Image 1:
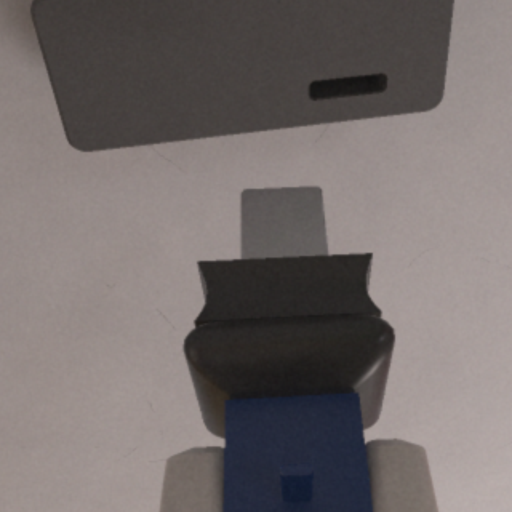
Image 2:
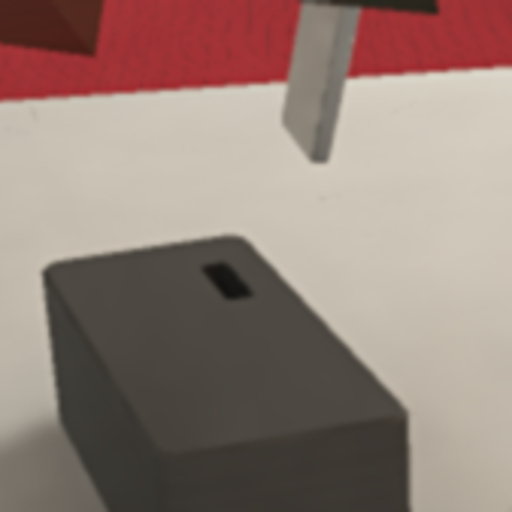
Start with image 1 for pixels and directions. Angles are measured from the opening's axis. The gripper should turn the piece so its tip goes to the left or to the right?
So the tip goes to the left.
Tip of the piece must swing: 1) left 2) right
1
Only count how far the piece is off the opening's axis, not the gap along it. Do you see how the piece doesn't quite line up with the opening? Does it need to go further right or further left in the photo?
It needs to go further right.
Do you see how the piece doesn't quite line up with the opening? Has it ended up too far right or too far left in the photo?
It's ended up too far left.
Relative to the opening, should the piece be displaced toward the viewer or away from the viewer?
Toward the viewer
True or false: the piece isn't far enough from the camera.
False
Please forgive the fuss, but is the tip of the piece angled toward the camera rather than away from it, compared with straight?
Yes
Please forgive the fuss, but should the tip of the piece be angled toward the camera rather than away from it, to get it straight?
No
